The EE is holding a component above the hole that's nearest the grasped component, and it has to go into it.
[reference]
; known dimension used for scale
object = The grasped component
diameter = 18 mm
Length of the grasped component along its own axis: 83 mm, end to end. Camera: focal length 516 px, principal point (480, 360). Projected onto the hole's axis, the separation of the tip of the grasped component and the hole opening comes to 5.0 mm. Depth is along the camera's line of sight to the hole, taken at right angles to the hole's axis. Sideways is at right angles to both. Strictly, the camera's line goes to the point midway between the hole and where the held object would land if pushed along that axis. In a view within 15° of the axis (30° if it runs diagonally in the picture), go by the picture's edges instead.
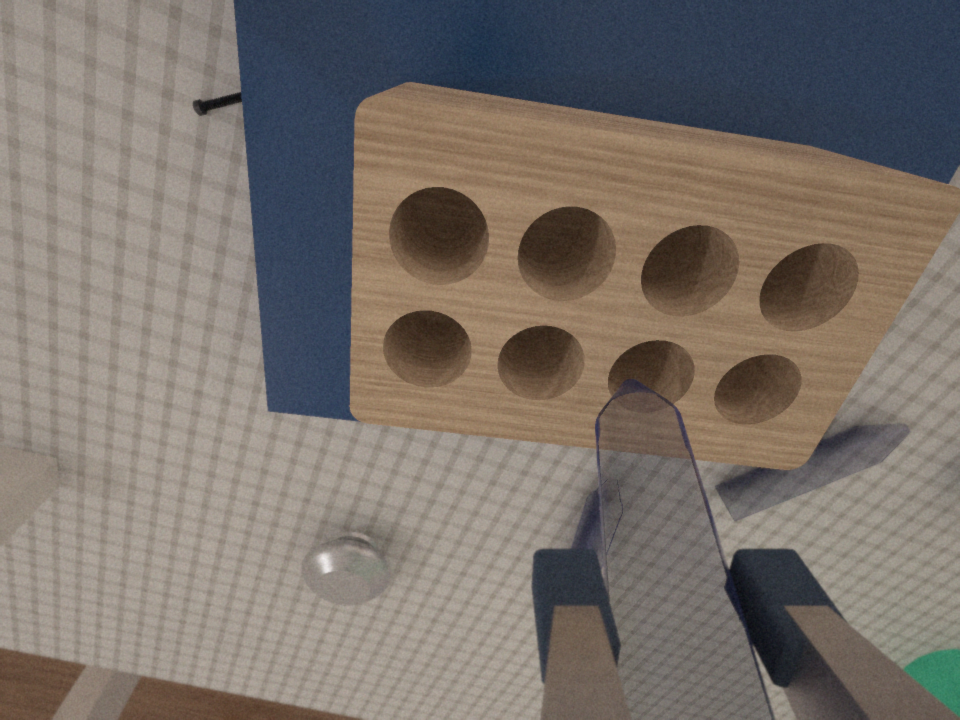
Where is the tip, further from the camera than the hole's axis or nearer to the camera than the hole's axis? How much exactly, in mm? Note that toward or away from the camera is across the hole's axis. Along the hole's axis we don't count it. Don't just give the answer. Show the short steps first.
Tip at (630, 386), hole at (650, 377)
Gap along the axis ≈ 5.0 mm
Pushed straight in, it lands at (625, 375)
Its miss has a component of 12.4 px nearer to the camera
Scale that way ≈ 3.31 px/mm
Offset = 12.4 / 3.31 = 3.7 mm
Final answer: 3.7 mm nearer
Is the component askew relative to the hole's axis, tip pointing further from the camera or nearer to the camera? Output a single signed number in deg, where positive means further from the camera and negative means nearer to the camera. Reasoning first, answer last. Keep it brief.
Tip at (630, 386)
50 mm back along its center line: (662, 560)
If it were straight, that would be at (712, 565)
The difference has a component of 18.2 px nearer to the camera
At about 4.22 px/mm, that's 18.2 / 4.22 = 4.3 mm
Its tail end leans asin(4.3 / 50) = 5° that way, so its tip points further from the camera
Final answer: 5
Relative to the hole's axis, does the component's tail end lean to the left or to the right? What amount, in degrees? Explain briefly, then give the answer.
Tip at (630, 386)
50 mm back along its center line: (662, 560)
If it were straight, that would be at (712, 565)
The difference has a component of 42.4 px to the left
At about 6.6 px/mm, that's 42.4 / 6.6 = 6.4 mm
Its tail end leans asin(6.4 / 50) = 7° that way, so its tip points to the right
Final answer: 7 degrees left
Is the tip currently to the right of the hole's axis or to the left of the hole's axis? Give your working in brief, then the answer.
Tip at (630, 386), hole at (650, 377)
Gap along the axis ≈ 5.0 mm
Pushed straight in, it lands at (625, 375)
Its miss has a component of 21.5 px to the left
Scale that way ≈ 4.19 px/mm
Offset = 21.5 / 4.19 = 5.1 mm
Final answer: Left
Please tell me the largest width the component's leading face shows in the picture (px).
20
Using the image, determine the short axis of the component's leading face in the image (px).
16
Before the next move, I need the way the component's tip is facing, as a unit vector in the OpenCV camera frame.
[0.15, -0.49, 0.86]
